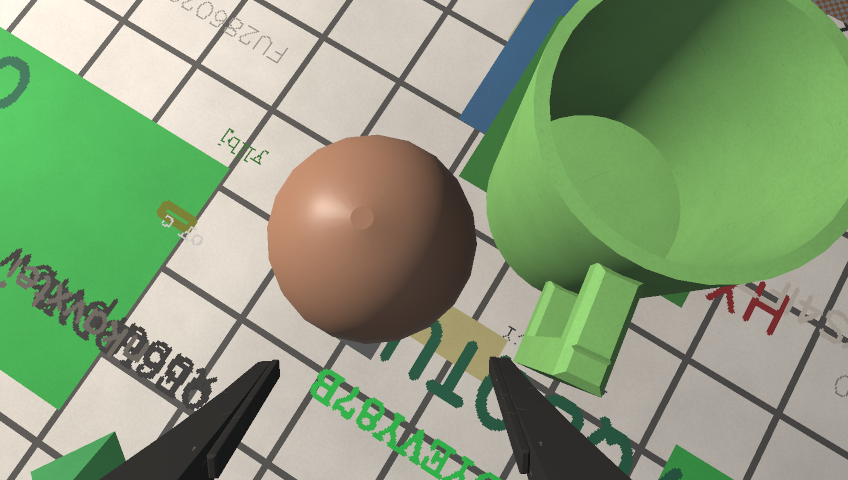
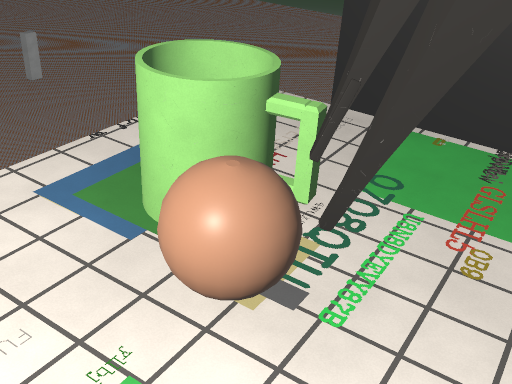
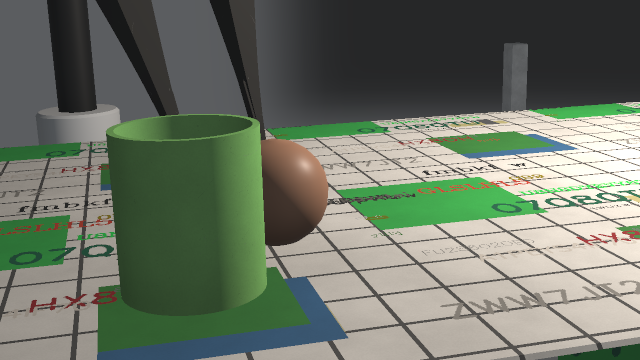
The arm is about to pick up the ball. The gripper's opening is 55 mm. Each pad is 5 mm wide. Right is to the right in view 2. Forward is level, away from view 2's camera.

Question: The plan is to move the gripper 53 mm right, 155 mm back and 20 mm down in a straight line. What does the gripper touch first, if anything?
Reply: Nothing
